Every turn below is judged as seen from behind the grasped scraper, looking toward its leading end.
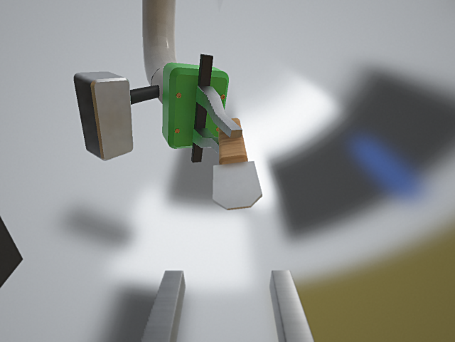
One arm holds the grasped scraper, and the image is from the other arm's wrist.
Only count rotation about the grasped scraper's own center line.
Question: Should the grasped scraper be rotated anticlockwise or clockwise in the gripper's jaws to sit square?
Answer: anticlockwise
